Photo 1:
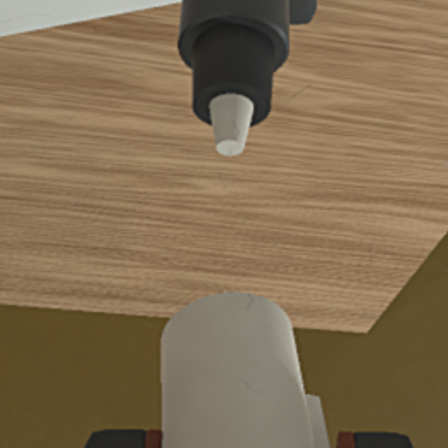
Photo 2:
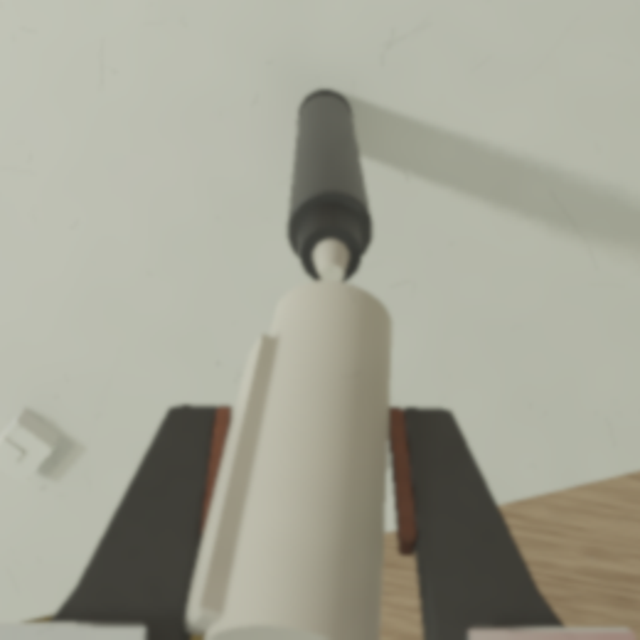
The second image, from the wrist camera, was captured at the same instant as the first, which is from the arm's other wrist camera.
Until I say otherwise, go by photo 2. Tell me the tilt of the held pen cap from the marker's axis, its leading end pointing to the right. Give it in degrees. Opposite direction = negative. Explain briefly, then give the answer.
Leading end at [333, 321]
30 mm back along its center line: [308, 520]
If it were straight, that would be at [339, 460]
The difference has a component of 34.7 px to the left
At about 8.26 px/mm, that's 34.7 / 8.26 = 4.2 mm
Its rear end leans asin(4.2 / 30) = 8° that way, so its leading end points to the right
Final answer: 8

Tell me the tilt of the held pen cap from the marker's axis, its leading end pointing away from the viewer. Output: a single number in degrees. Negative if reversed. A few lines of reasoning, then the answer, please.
If it were straight, the held pen cap would be seen about 31° from end-on
It's seen about 51° from end-on
Its rear end leans 51 - 31 = 20° away from the viewer, so its leading end points toward the viewer
Final answer: -20

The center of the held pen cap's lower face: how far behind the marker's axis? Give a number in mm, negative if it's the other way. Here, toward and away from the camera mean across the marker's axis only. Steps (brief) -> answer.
Photo 2: leading end at [333, 321], marker at [331, 274]
Photo 1: leading end at [227, 337], marker at [229, 148]
Let g be the gap along the axis, d the offset away from photo 2's camera, and s the offset to the right in photo 2
s ≈ 0.0 mm
In photo 2 it looks 7.1 mm out along the axis: 0.46 g + 0.89 d = 7.1
In photo 1 it looks 27.0 mm out along the axis: 0.84 g - 0.54 d + 0.05 s = 27.0
Solving: g = 28.0 mm, d = -6.5 mm
Final answer: -6.5
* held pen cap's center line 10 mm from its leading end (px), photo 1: [233, 399]
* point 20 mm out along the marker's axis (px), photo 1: [225, 265]
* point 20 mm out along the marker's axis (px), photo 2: [334, 330]
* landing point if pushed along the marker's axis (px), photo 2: [330, 244]
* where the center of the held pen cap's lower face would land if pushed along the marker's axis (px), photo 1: [232, 169]
